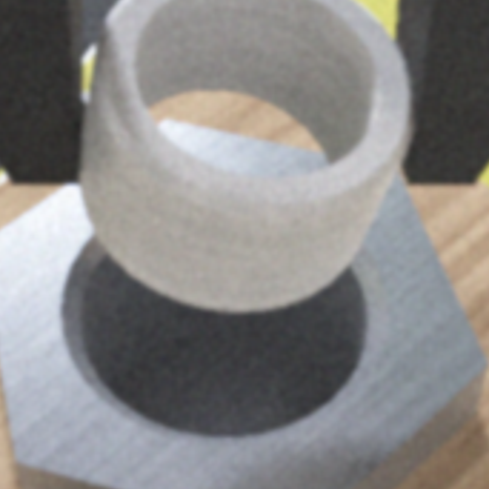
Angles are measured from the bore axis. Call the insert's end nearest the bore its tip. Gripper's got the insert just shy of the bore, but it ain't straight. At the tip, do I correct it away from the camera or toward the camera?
Toward

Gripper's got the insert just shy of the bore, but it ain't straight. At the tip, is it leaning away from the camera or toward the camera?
Away

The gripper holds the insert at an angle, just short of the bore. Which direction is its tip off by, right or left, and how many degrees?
Left, 9.5 degrees

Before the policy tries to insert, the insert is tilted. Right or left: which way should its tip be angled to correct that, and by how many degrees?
Right, 9.5 degrees

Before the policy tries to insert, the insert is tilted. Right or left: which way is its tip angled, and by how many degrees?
Left, 9.5 degrees

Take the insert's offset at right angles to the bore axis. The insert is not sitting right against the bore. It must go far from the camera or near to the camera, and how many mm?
Near to the camera, by 1 mm.
